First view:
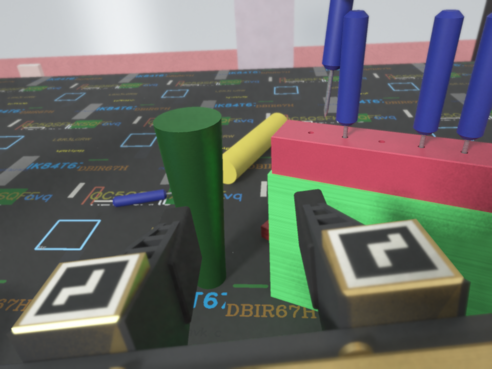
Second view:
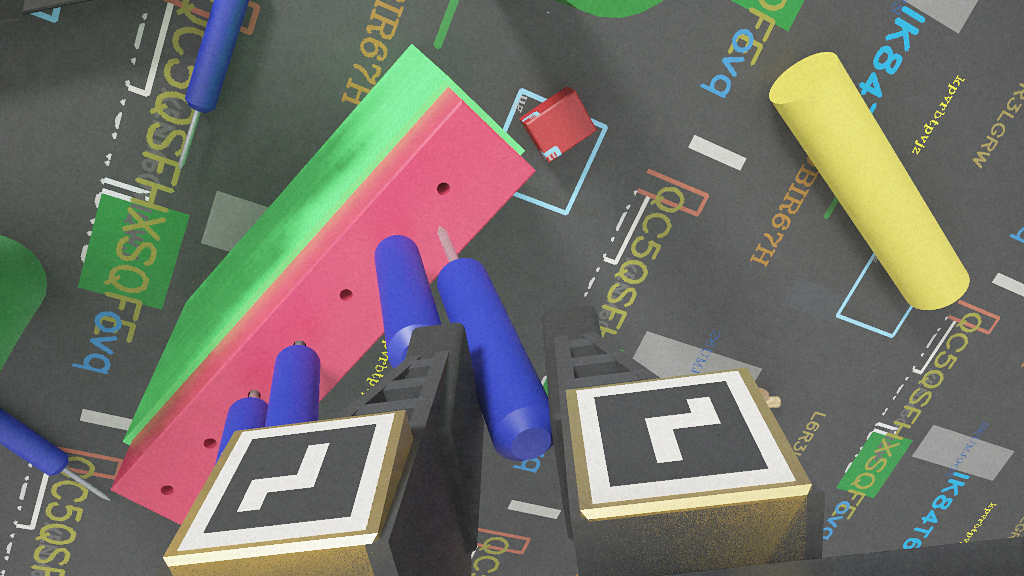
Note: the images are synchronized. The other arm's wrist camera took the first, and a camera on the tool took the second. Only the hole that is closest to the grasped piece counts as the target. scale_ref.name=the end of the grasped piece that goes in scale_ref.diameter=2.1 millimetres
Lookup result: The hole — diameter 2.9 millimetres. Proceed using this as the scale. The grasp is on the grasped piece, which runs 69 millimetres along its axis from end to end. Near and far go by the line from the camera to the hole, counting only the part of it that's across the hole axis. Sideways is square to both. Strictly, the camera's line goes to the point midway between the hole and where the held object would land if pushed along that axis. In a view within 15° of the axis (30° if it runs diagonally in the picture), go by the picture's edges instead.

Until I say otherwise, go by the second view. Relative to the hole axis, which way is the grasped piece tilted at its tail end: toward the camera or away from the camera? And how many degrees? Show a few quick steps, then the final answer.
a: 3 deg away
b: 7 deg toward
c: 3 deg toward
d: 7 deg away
If it were straight, the grasped piece would be seen about 20° from end-on
It's seen about 27° from end-on
Its tail end leans 27 - 20 = 7° away from the camera, so its leading end points toward the camera
Answer: d
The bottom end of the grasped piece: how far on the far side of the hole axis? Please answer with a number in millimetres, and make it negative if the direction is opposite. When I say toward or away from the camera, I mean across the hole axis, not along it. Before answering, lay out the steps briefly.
The second view: leading end at [439, 226], hole at [443, 188]
The first view: leading end at [325, 117], hole at [310, 132]
Let g be the gap along the axis, d the offset away from the second view's camera, and s the offset to the right in the second view
s ≈ -4.2 mm
In the second view it looks 6.7 mm out along the axis: 0.29 g + 0.95 d + 0.04 s = 6.7
In the first view it looks 7.4 mm out along the axis: 0.92 g + 0.31 d + 0.25 s = 7.4
Solving: g = 7.5 mm, d = 4.9 mm
Answer: 4.9
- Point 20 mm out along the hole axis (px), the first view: [312, 92]
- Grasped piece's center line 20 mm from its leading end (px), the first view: [331, 73]
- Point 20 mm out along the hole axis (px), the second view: [457, 216]
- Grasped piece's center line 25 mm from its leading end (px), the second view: [463, 283]
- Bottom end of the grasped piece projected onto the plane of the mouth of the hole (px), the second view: [435, 215]
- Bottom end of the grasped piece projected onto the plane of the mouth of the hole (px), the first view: [324, 131]
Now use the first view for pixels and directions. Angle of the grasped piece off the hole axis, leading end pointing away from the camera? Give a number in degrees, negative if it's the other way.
-6
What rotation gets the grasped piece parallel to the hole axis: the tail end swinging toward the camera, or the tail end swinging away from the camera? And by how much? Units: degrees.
6 deg toward
